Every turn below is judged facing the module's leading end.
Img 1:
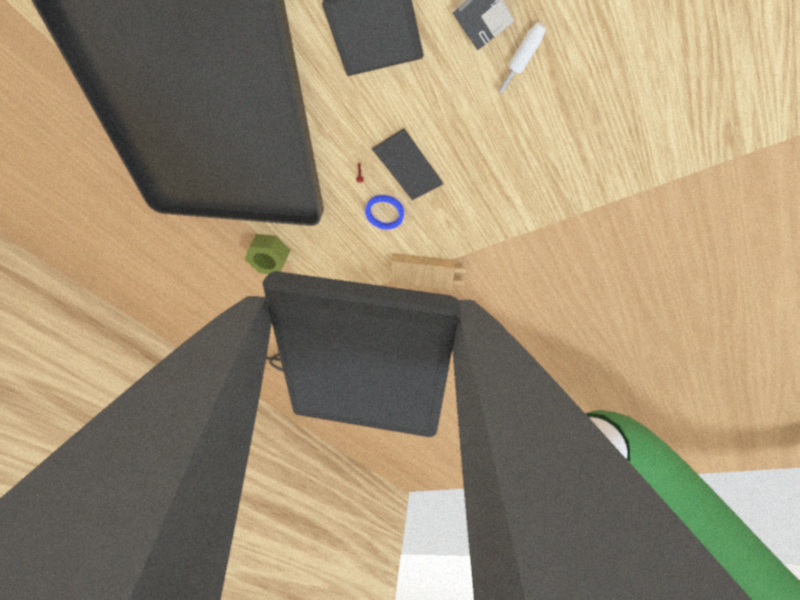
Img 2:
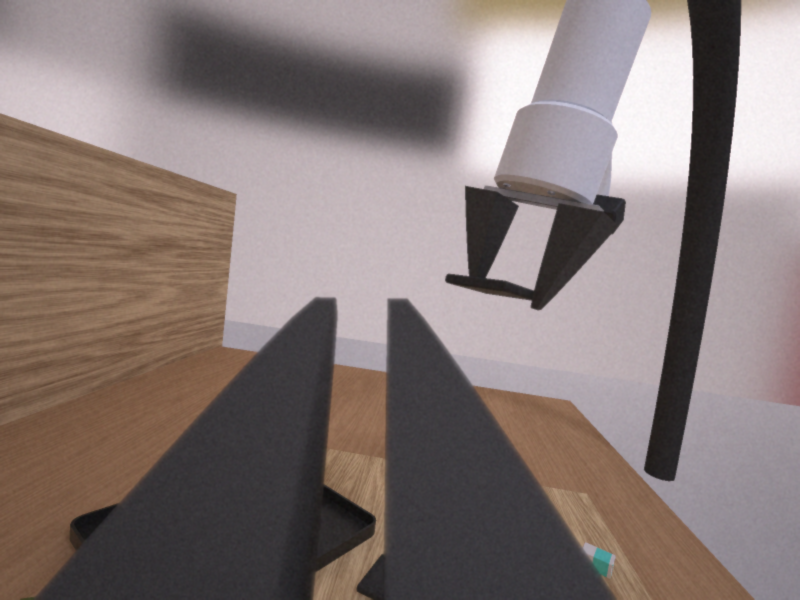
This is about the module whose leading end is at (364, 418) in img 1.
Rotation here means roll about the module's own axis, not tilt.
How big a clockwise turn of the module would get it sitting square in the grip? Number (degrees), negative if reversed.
10
